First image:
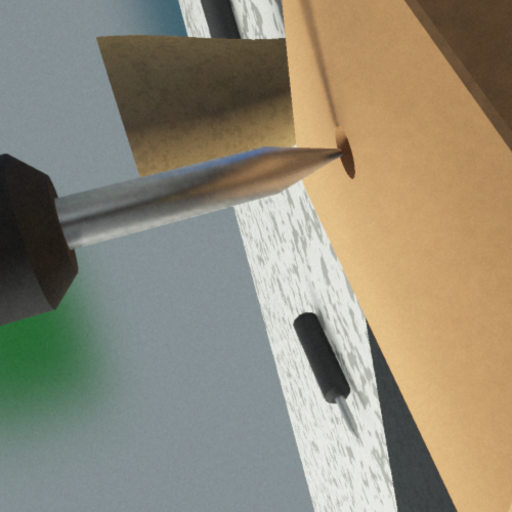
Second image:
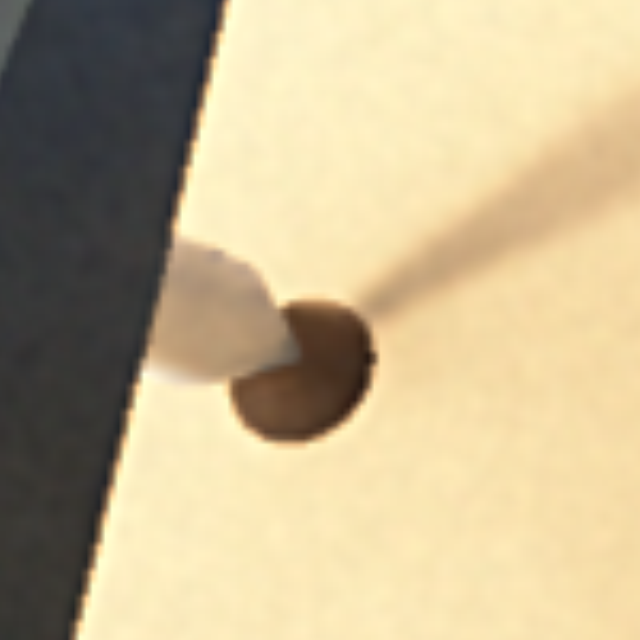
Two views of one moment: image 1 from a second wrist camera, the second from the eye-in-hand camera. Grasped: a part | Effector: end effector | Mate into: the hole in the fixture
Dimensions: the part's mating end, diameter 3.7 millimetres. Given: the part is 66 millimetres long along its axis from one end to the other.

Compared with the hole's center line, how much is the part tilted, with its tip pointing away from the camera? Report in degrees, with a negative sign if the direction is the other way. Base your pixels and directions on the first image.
1.2
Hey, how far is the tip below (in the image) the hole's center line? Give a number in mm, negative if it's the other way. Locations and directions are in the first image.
-0.1
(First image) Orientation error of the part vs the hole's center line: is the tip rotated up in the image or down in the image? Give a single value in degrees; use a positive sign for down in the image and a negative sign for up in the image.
1.0
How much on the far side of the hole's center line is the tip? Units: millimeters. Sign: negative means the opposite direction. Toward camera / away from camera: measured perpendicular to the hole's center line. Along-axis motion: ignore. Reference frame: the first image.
0.6
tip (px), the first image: (341, 152)
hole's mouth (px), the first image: (344, 151)
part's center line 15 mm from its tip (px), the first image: (142, 203)
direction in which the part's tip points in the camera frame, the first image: [0.91, -0.27, 0.32]
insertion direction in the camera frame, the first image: [0.91, -0.29, 0.30]
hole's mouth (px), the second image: (302, 370)
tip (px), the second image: (290, 353)
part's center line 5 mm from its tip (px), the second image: (213, 323)
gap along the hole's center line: 0.2 mm
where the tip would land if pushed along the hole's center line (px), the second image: (292, 354)
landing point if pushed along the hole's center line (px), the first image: (343, 151)
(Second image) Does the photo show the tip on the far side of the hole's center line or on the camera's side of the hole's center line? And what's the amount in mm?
0.5 mm to the far side
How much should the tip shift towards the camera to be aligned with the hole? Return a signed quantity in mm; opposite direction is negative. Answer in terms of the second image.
0.5
